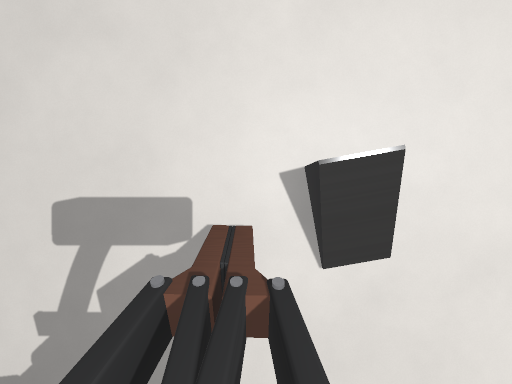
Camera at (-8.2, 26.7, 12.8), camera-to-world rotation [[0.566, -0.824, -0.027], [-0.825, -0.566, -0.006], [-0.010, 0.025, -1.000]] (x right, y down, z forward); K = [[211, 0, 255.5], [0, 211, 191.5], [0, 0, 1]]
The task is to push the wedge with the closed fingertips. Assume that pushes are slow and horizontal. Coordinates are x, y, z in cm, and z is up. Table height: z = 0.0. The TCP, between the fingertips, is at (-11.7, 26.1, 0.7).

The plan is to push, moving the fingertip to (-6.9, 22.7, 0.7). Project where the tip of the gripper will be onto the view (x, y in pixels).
(330, 206)

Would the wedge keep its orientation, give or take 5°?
Yes
